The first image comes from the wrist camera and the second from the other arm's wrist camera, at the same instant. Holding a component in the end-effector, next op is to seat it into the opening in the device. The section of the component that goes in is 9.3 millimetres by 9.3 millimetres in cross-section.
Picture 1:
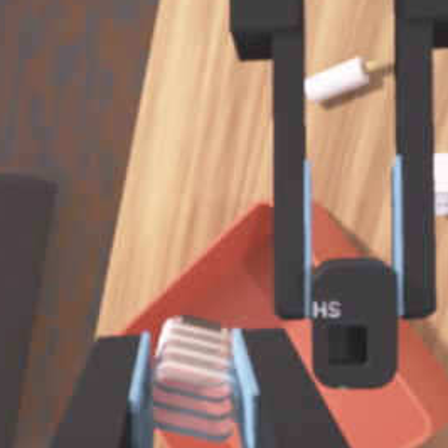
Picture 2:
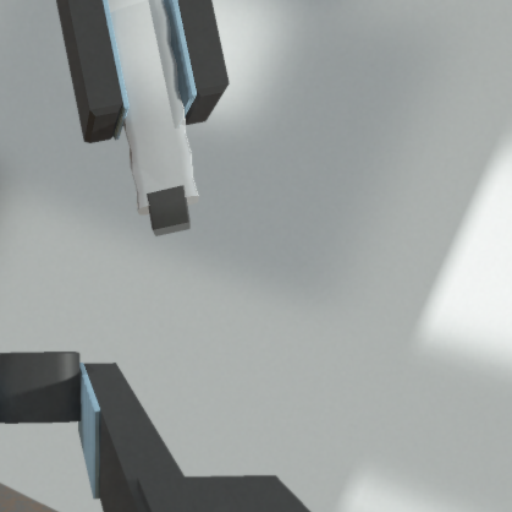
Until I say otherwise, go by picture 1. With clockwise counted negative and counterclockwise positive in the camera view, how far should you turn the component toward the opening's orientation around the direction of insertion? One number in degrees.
+16°

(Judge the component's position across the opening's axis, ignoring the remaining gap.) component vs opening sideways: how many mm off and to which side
34 mm, left

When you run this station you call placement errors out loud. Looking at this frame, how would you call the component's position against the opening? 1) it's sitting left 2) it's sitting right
1

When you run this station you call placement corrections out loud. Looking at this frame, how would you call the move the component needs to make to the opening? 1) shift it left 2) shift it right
2

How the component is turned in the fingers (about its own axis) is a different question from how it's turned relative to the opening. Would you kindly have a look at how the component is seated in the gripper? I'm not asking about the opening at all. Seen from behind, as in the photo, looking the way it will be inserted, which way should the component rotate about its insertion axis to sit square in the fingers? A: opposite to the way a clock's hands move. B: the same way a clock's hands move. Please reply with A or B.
A

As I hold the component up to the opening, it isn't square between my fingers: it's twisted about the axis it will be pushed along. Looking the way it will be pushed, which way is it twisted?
Clockwise

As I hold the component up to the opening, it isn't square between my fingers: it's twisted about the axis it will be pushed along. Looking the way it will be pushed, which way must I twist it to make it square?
Counterclockwise

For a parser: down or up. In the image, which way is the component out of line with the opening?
up

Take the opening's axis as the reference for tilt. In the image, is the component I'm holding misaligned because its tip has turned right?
No

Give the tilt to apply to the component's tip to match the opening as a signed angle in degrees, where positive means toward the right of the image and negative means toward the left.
+8°
